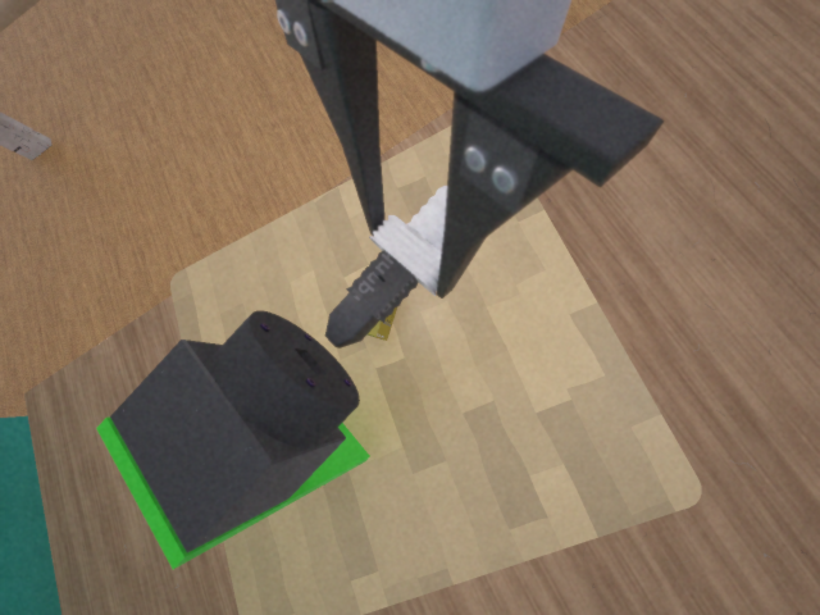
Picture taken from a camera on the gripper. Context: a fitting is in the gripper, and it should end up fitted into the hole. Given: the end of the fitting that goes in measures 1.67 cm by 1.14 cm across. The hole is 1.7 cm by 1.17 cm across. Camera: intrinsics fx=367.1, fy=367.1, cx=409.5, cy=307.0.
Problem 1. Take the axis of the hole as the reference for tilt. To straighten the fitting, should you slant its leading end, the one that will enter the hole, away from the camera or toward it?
away

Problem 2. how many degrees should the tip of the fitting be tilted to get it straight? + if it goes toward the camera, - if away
-3°

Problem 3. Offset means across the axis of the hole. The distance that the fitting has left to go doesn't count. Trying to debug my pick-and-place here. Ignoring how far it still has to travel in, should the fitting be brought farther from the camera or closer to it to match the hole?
Farther

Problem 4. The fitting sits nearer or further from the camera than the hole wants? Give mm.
Nearer, 6 mm.
